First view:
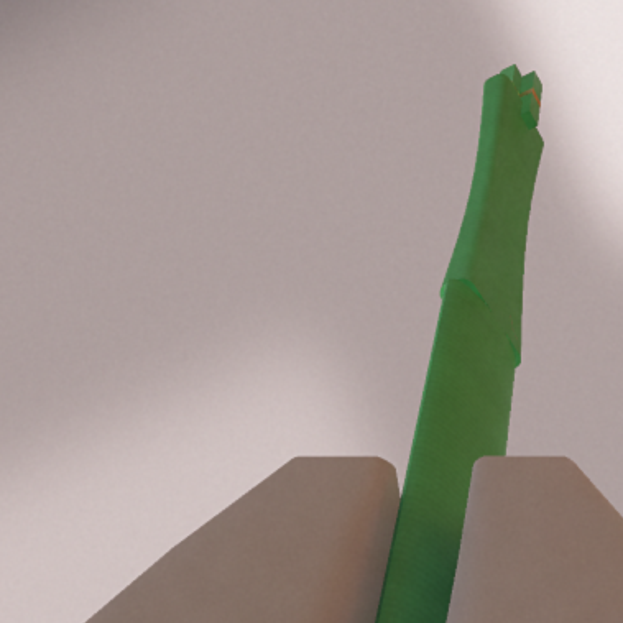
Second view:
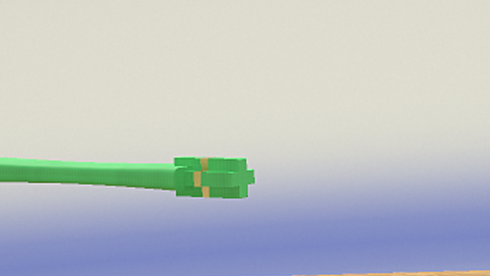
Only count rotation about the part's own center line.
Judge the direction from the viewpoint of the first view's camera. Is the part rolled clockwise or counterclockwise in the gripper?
counterclockwise

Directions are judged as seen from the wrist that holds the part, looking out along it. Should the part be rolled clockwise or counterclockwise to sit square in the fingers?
clockwise

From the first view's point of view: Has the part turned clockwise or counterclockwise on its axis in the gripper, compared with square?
counterclockwise
